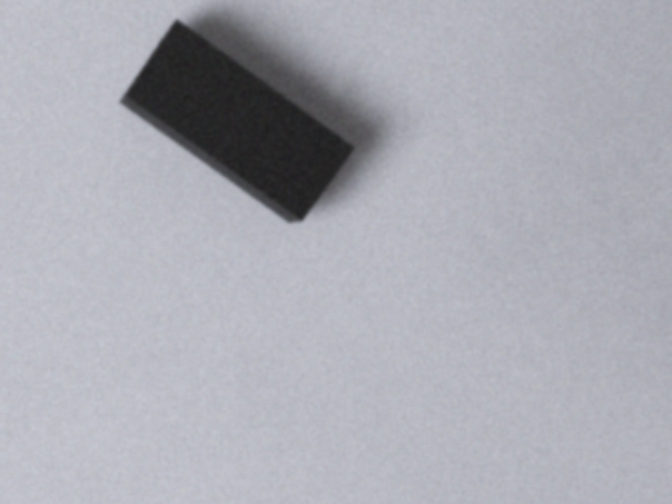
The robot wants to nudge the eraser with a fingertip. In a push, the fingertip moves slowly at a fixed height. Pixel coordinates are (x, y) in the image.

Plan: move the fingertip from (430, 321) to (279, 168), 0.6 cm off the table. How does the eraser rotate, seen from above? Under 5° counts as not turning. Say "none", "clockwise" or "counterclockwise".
none
